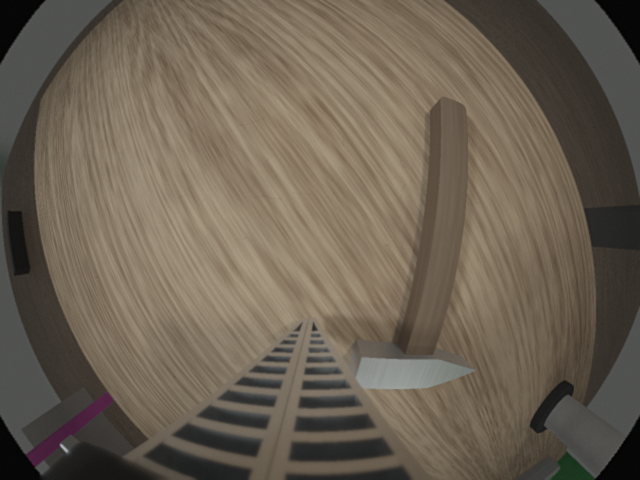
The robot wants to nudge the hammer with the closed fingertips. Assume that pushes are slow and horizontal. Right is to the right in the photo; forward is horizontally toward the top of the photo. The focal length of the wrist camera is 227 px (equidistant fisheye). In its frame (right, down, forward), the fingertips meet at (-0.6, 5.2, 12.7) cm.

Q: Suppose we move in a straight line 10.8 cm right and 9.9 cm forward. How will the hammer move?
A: It slides, and turns clockwise by about 15° (seen from above).
